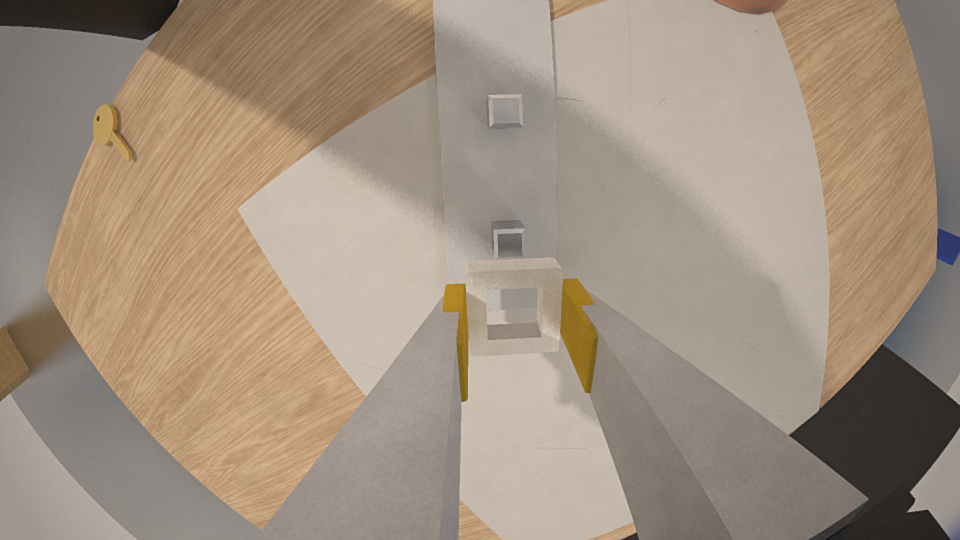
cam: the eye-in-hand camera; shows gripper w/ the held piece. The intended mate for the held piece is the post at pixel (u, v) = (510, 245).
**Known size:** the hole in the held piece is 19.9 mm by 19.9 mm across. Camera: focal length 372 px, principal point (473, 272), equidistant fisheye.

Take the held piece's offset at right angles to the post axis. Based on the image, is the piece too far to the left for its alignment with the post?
Yes
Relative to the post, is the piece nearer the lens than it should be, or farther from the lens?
Farther
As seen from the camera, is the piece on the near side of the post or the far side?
far
